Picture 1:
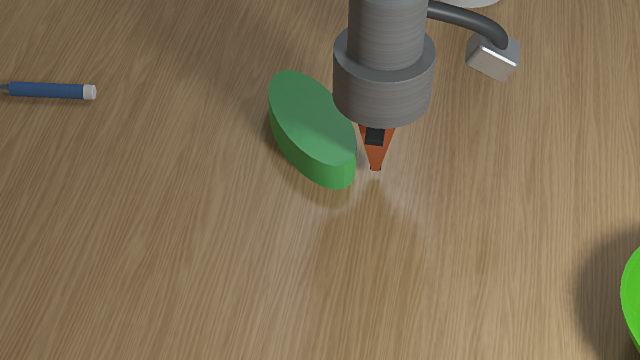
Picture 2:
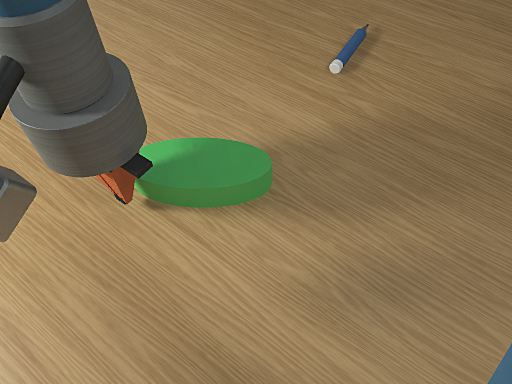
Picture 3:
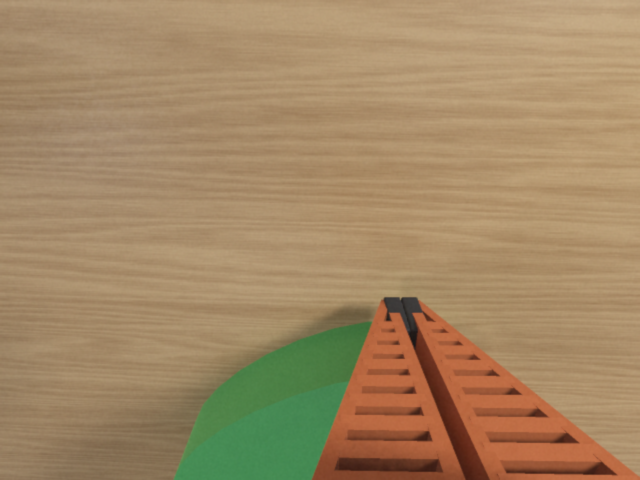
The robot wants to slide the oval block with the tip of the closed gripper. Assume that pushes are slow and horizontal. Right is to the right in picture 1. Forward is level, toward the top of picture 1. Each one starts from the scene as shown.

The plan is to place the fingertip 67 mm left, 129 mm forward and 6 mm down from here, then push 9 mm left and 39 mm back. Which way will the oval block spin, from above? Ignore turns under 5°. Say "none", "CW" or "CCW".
CCW

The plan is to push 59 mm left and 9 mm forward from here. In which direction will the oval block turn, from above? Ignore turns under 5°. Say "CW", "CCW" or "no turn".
CW

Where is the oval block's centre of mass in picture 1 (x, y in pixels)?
[311, 127]
